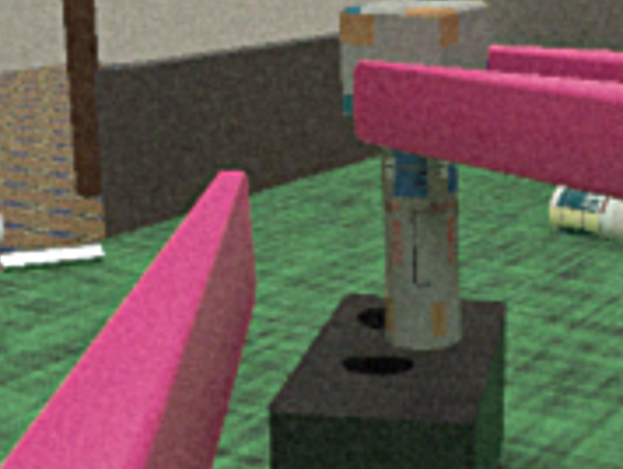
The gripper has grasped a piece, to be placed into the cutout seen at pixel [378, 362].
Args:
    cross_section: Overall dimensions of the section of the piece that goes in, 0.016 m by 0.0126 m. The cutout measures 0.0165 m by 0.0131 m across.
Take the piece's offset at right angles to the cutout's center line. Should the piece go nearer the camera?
No
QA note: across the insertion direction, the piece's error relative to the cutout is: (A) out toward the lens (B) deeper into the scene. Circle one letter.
A
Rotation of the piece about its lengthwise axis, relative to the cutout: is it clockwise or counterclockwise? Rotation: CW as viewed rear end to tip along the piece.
clockwise
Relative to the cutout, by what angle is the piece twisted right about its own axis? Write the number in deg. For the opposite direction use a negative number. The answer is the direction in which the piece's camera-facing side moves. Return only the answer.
-20
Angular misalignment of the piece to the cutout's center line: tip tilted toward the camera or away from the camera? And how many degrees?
away, 1 degree
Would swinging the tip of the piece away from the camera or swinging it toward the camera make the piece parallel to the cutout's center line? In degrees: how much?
toward, 1 degree
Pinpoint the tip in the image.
(424, 340)
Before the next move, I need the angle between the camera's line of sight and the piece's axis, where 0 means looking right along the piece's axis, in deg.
70 degrees
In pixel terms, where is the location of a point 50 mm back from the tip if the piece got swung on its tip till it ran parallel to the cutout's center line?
(425, 113)
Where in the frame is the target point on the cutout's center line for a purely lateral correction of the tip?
(378, 325)
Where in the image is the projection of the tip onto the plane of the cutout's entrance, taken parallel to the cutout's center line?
(423, 379)
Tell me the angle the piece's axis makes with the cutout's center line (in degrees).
2 degrees
